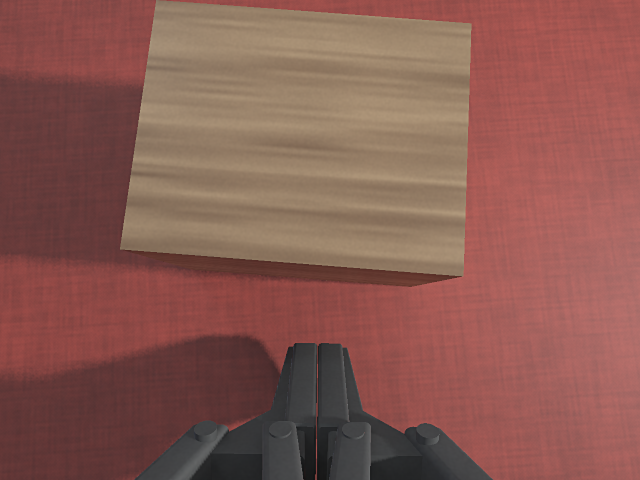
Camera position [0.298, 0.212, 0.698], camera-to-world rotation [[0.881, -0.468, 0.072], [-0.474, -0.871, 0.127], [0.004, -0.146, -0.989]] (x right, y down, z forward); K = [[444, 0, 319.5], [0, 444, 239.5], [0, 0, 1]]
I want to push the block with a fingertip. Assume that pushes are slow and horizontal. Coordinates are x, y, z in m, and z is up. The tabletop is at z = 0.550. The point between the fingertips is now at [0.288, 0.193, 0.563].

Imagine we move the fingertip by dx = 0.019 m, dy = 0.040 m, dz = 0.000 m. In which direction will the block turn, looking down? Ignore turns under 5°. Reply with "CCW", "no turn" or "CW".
no turn

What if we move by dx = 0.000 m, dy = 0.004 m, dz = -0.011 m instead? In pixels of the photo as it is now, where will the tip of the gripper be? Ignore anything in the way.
[310, 360]

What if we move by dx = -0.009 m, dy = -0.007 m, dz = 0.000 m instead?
[300, 414]

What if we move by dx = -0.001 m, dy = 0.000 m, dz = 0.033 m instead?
[314, 404]

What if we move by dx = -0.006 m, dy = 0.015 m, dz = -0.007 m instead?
[276, 340]
